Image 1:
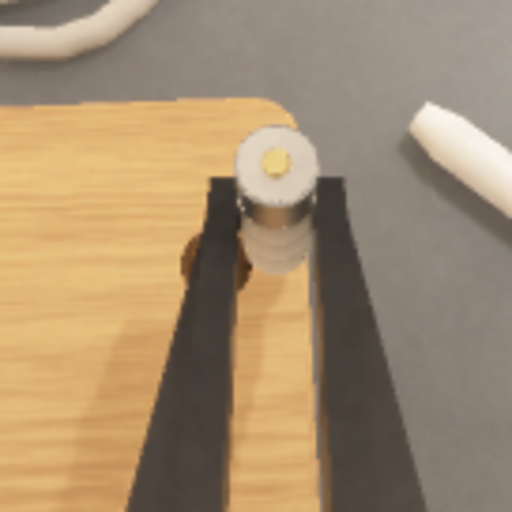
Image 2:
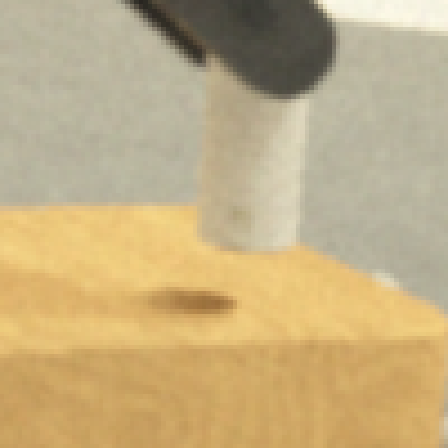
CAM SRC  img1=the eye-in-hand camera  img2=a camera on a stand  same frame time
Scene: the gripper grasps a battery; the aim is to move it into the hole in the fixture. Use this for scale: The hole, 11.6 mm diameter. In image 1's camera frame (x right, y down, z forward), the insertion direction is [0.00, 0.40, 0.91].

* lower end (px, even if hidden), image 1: [277, 241]
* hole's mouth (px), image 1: [216, 264]
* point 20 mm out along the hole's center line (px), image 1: [209, 237]
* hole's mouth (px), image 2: [186, 300]
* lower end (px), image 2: [244, 243]
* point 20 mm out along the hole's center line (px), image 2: [200, 116]
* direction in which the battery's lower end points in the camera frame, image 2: [-0.06, 0.95, 0.30]
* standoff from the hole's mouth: 0.8 cm
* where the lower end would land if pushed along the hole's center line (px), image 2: [238, 321]
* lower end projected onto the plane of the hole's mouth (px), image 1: [277, 252]
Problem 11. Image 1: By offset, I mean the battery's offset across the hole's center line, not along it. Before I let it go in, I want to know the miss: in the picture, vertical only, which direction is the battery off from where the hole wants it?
Up
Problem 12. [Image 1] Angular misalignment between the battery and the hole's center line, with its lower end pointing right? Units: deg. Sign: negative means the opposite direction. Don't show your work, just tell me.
0
